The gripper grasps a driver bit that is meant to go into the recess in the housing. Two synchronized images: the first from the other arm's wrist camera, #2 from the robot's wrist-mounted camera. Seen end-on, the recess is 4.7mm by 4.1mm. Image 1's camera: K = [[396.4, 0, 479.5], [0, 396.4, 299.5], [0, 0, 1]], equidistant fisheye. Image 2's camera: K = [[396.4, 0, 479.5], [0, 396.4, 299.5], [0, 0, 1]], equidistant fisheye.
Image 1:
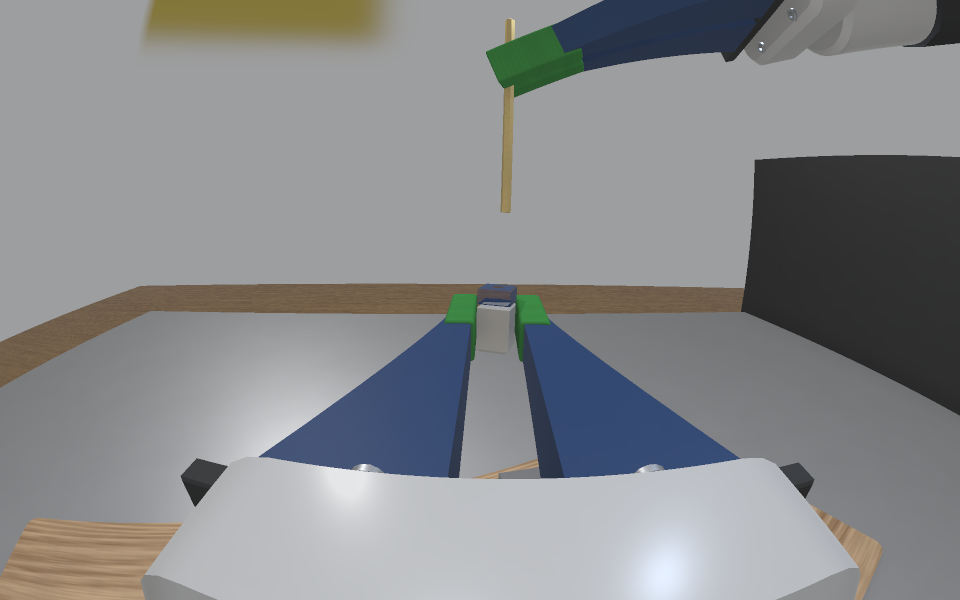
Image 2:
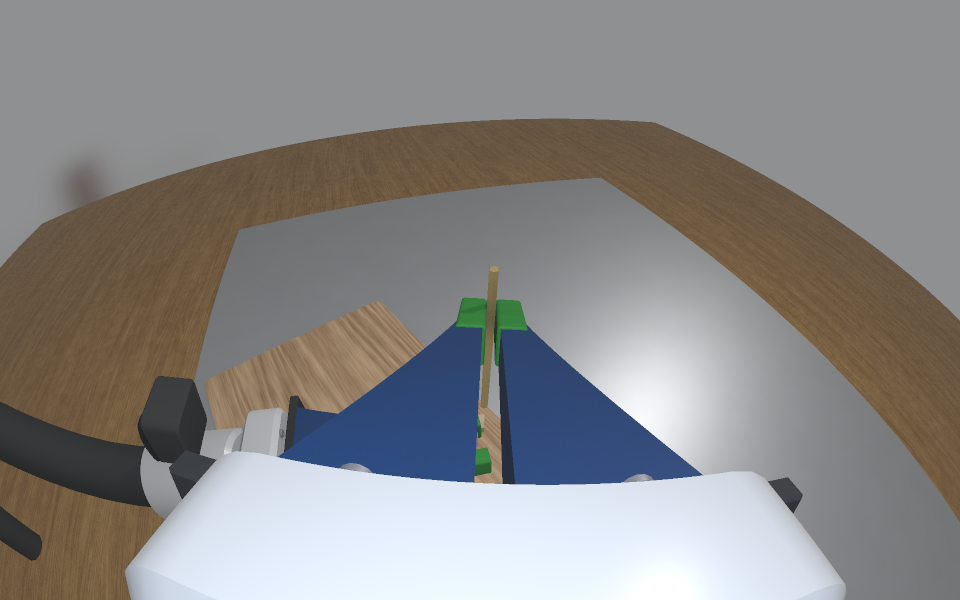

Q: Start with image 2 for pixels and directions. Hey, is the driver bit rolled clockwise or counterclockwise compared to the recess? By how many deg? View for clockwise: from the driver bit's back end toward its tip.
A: Can't tell exactly from this view: somewhere between 4° clockwise and 28° counterclockwise. I'd look again from closer, or from another side.

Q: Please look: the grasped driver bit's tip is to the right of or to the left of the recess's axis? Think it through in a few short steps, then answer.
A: Tip at (484, 405), recess at (467, 434)
Gap along the axis ≈ 27.0 mm
Pushed straight in, it lands at (481, 435)
Its miss has a component of 14.4 px right
Scale that way ≈ 1.87 px/mm
Offset = 14.4 / 1.87 = 7.7 mm
Answer: Right
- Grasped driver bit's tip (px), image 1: (505, 212)
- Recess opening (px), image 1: (497, 287)
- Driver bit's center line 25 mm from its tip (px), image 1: (507, 147)
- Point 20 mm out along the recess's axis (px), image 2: (468, 413)
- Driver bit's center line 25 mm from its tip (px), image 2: (486, 371)
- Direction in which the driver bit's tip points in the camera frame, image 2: [-0.04, 0.79, 0.62]
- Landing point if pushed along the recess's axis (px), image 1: (502, 283)

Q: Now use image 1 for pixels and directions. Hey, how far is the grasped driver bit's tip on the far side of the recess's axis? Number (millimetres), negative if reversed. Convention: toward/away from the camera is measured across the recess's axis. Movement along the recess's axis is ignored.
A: 7.4
